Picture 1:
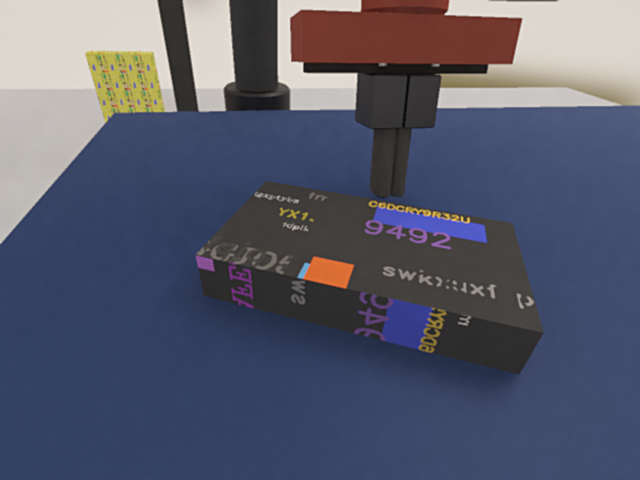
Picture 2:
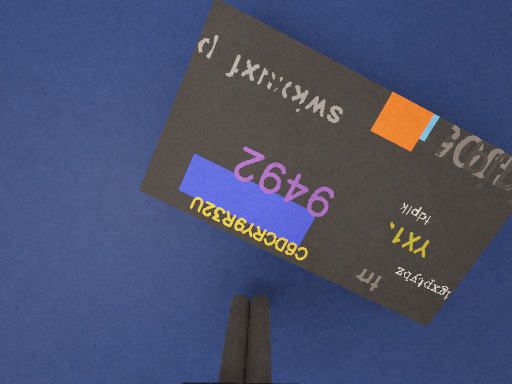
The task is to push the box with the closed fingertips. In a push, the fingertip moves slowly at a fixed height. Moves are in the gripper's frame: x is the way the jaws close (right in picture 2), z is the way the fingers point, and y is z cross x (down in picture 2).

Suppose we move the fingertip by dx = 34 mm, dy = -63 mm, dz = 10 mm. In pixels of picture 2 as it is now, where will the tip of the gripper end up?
[311, 200]

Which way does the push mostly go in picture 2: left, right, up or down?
up

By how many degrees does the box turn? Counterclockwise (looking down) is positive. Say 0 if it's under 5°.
0
